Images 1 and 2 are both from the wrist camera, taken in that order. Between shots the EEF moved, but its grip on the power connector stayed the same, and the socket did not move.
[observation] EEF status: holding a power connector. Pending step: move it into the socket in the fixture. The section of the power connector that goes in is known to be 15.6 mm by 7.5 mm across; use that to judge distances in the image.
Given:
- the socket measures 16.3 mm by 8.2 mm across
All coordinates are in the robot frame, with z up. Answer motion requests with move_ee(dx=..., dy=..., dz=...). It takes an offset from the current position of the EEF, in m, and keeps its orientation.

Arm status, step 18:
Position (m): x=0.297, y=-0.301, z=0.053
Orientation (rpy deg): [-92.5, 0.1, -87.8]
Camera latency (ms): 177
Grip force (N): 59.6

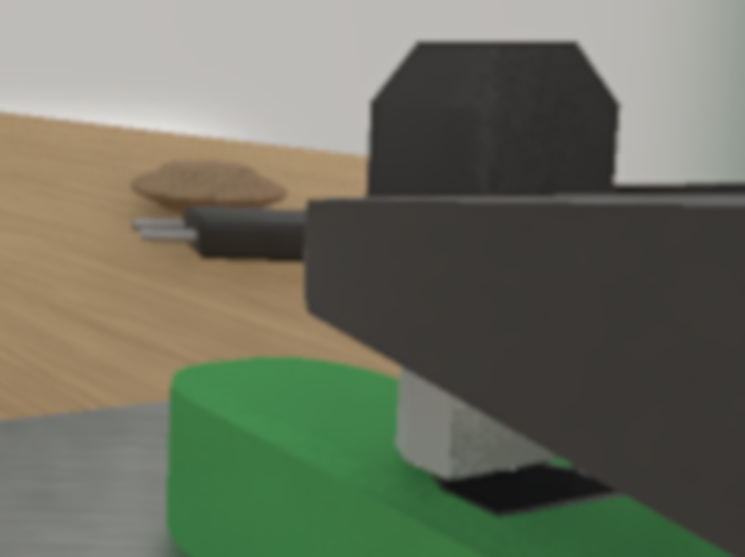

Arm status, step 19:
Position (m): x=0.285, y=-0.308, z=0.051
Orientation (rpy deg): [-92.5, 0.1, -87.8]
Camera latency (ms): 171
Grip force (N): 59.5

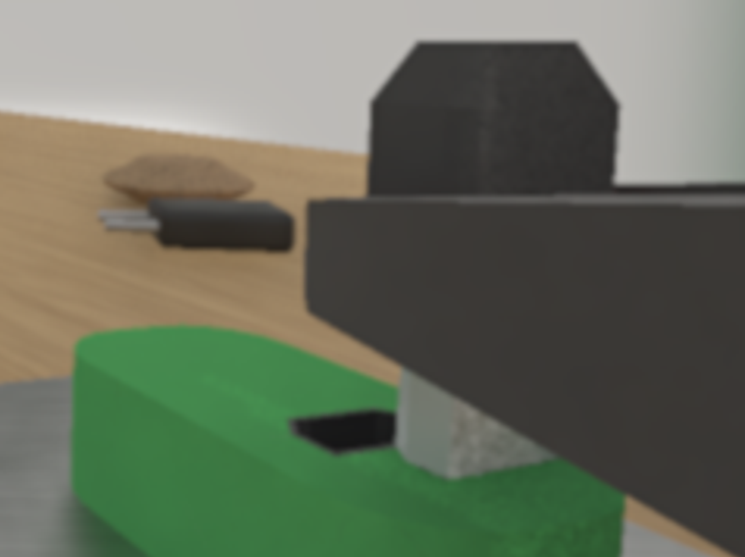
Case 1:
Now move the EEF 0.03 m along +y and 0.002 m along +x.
move_ee(dx=0.002, dy=0.030, dz=0.000)

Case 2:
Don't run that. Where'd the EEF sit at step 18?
x=0.297, y=-0.301, z=0.053

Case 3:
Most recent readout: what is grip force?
59.5 N
